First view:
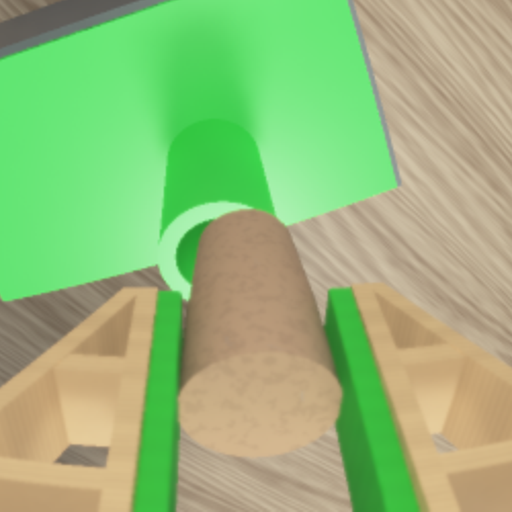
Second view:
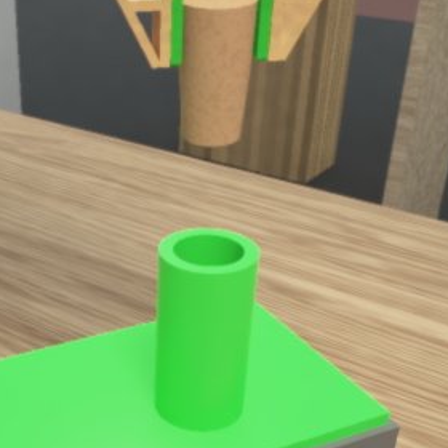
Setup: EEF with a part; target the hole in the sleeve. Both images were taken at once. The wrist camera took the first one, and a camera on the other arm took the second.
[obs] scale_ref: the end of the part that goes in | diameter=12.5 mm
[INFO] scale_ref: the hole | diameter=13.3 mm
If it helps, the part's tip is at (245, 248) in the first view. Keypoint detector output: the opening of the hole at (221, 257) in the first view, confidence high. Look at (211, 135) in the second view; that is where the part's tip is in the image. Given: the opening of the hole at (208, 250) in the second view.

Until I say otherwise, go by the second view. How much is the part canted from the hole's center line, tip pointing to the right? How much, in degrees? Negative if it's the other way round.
1
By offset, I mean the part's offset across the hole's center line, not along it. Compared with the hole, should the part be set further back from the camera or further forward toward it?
Further forward
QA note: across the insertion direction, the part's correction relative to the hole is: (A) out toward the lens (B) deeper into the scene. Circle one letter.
A
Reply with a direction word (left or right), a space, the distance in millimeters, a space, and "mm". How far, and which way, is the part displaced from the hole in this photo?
left 1 mm
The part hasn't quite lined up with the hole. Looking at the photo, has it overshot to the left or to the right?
It has overshot to the left.
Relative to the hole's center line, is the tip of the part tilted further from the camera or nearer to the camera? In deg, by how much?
3 degrees further
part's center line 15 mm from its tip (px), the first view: (253, 336)
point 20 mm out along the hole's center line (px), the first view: (228, 344)
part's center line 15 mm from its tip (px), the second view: (215, 53)
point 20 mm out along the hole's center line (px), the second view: (215, 145)
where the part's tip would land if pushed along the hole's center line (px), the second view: (205, 222)
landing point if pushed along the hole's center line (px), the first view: (235, 183)
